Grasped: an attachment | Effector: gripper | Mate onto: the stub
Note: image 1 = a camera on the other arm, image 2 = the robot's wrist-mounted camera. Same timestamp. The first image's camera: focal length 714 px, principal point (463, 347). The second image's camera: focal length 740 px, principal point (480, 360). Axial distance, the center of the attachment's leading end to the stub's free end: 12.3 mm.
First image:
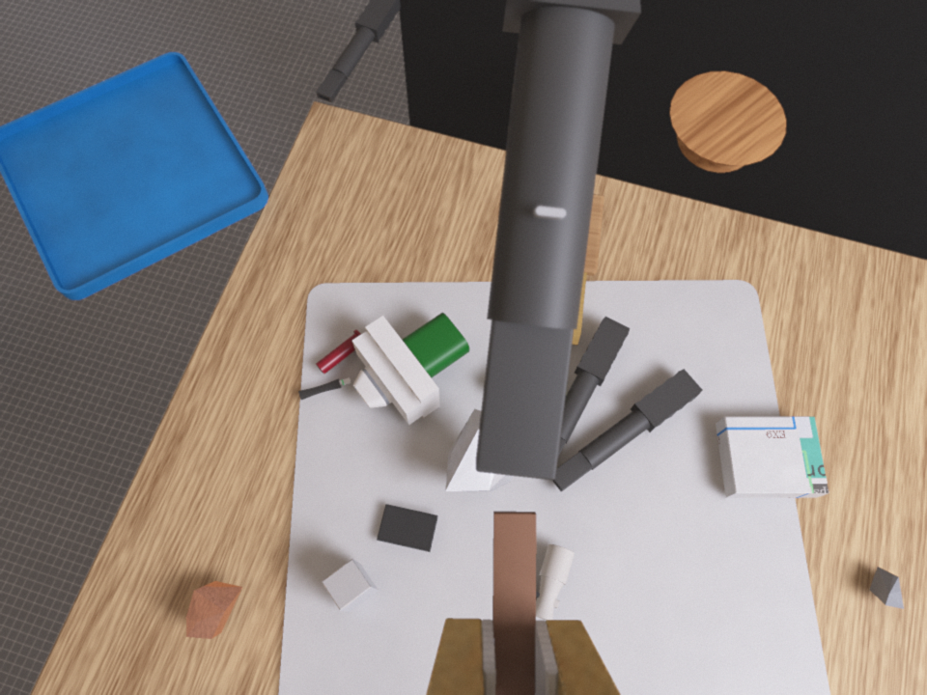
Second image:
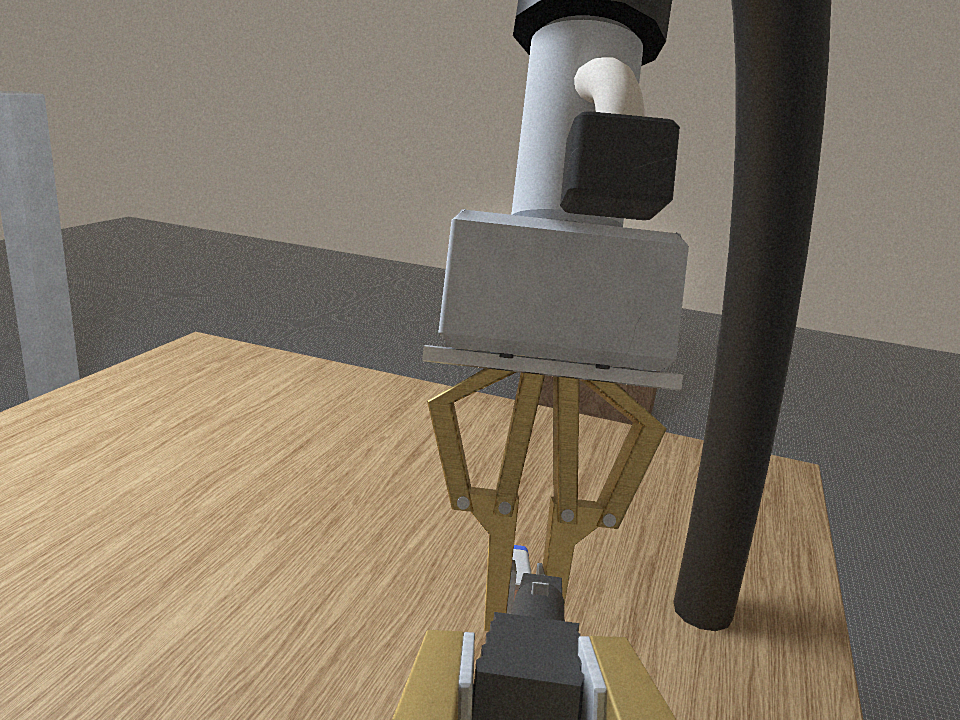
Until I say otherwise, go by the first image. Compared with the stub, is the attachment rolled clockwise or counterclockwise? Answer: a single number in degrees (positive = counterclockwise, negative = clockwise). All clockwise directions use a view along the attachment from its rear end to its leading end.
1

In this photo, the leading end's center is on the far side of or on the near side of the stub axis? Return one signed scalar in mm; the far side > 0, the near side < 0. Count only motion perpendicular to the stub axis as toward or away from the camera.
-28.1

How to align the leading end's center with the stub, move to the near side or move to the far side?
far side

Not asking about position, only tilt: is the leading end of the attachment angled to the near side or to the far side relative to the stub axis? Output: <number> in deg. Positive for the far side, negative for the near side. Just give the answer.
6

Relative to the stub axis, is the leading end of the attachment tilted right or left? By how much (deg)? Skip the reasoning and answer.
left, 6 deg

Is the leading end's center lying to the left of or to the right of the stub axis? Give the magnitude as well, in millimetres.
left, 0.2 mm

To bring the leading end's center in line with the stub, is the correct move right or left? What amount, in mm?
right, 0.2 mm

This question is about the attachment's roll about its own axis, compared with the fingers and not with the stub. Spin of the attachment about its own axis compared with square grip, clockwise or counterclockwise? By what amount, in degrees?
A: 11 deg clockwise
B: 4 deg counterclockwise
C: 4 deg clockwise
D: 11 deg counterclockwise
C
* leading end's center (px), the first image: (514, 471)
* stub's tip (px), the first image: (514, 512)
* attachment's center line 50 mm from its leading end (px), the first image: (552, 151)
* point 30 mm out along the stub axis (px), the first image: (515, 360)
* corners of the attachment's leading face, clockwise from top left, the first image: (475, 461), (550, 470), (555, 481), (475, 472)
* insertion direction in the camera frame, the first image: [-0.01, 1.00, -0.02]
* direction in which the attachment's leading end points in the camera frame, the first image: [-0.11, 0.99, 0.08]
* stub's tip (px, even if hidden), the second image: (524, 656)
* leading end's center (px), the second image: (541, 585)
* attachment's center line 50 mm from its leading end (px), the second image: (536, 625)
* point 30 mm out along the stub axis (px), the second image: (528, 699)
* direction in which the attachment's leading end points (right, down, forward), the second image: [0.11, 0.10, 0.99]
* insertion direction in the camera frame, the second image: [0.02, -0.01, 1.00]
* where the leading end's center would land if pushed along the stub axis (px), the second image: (539, 573)
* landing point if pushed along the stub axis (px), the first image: (513, 549)
